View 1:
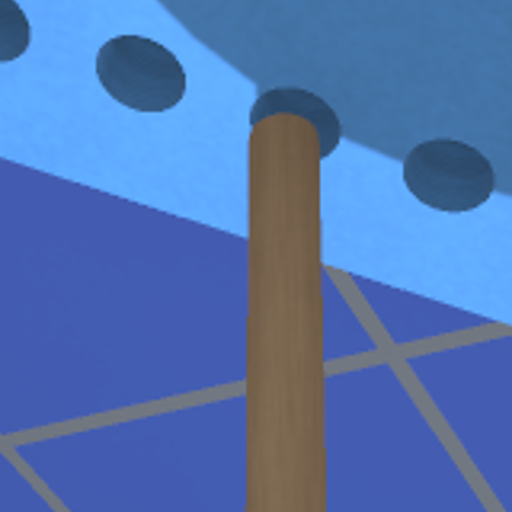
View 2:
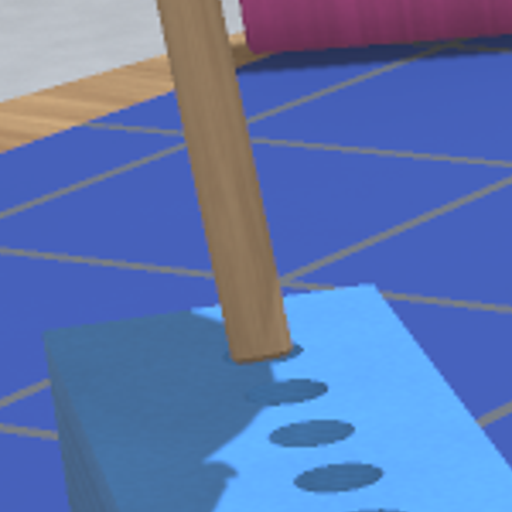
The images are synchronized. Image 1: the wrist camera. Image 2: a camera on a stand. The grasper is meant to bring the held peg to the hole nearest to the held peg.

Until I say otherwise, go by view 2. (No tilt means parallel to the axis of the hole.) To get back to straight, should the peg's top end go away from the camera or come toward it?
Toward
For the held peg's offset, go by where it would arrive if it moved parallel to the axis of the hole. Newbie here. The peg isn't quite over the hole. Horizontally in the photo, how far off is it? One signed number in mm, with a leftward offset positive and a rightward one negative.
+1.4 mm
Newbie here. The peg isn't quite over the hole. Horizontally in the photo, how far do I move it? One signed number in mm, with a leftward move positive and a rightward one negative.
-1.4 mm
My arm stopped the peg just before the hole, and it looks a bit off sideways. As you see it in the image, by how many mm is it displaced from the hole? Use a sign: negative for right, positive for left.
+1.4 mm
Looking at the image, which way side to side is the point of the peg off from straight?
Right
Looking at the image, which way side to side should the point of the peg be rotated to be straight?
Left
